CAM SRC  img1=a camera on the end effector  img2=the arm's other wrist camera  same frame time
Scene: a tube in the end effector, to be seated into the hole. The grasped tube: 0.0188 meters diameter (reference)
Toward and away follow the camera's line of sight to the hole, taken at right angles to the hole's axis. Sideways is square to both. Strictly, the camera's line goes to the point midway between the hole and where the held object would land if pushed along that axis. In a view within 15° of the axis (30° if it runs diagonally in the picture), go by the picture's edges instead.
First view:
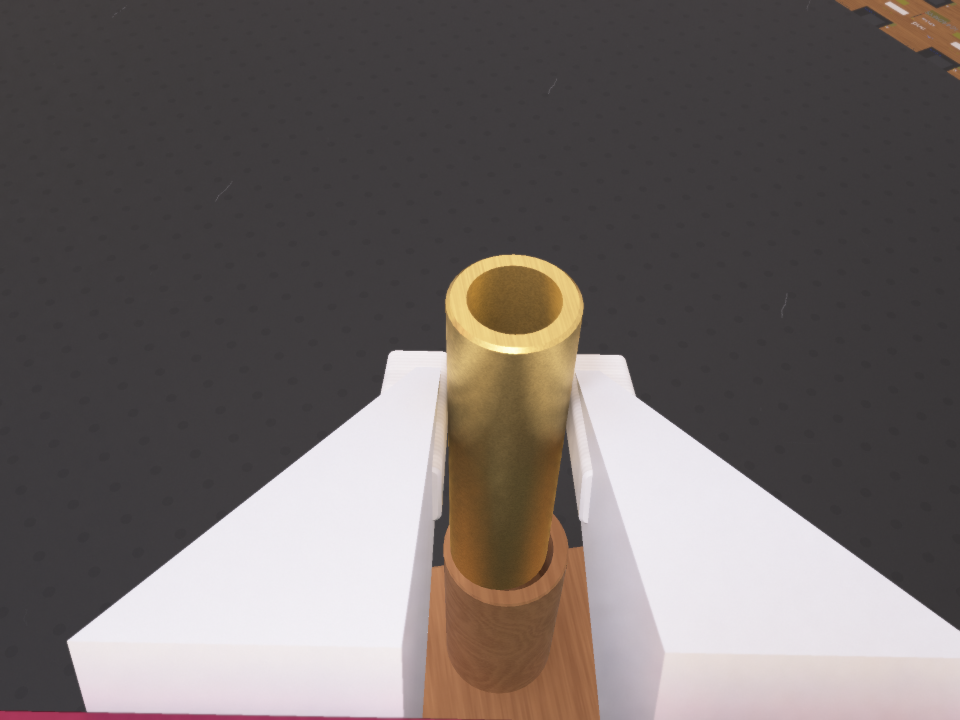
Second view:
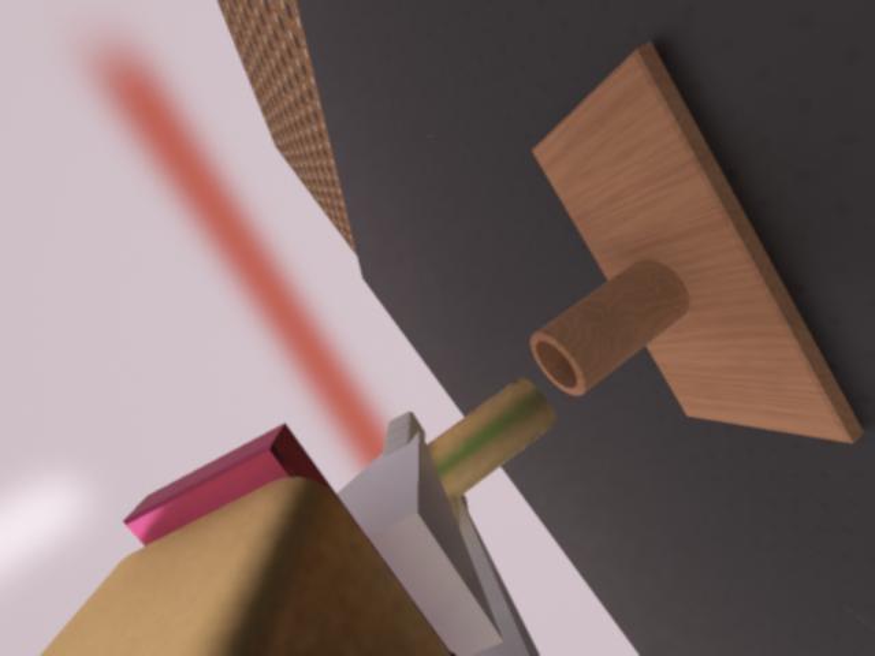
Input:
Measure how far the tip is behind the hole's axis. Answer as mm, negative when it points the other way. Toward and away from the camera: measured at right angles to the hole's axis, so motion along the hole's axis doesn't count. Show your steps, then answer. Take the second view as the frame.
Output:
The second view: tip at (536, 401), hole at (555, 364)
The first view: tip at (498, 545), hole at (506, 546)
Let g be the gap along the axis, d the offset away from the second view's camera, and s the offset downward in the second view
s ≈ 5.8 mm
In the second view it looks 12.3 mm out along the axis: 0.92 g + 0.4 d - 0.01 s = 12.3
In the first view it looks -1.5 mm across the axis (right is positive): -0.55 d - 0.83 s = -1.5
Solving: g = 16.1 mm, d = -6.0 mm
Final answer: -6.0
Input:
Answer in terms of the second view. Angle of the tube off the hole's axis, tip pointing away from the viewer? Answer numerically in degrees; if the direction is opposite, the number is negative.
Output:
-1
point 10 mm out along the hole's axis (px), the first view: (508, 523)
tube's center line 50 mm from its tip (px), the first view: (509, 380)
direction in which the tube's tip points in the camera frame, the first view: [-0.02, 0.65, 0.76]
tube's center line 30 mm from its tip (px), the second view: (463, 455)
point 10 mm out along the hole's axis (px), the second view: (534, 380)
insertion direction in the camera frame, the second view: [0.81, -0.54, 0.22]
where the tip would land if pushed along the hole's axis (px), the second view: (572, 373)
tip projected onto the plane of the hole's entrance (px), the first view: (496, 582)
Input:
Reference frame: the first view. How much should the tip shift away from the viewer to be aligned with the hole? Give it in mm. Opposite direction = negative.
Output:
+8.3
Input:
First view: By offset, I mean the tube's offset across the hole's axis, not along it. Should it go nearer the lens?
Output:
No
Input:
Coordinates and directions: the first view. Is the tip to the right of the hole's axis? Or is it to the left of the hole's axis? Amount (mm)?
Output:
left, 1.5 mm
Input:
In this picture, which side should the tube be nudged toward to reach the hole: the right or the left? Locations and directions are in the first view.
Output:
It should be nudged toward the right.
